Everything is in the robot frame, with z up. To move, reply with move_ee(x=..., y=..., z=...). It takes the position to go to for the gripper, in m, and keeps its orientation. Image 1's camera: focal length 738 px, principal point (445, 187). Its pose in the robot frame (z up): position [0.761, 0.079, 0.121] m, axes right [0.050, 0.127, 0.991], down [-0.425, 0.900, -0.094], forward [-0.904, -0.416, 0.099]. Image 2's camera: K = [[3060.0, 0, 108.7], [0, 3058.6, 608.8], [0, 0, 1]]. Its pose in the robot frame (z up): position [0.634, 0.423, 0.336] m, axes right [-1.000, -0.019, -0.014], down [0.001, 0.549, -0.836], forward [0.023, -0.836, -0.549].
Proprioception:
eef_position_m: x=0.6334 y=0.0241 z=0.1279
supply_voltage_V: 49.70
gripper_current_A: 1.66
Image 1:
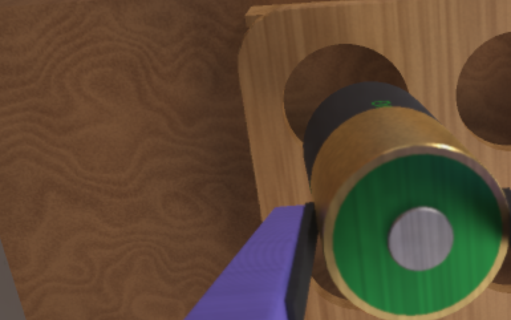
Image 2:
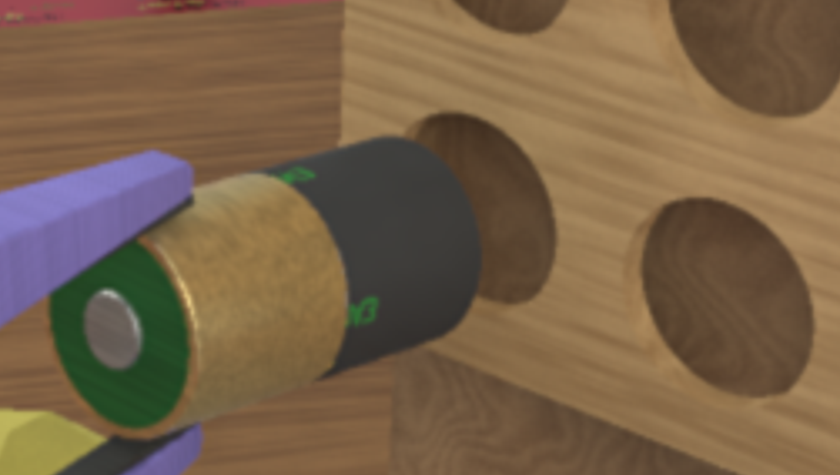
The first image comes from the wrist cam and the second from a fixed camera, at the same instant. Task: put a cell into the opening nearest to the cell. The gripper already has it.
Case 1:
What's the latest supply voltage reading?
49.70 V
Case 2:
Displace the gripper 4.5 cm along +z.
move_ee(x=0.6334, y=0.0241, z=0.1729)
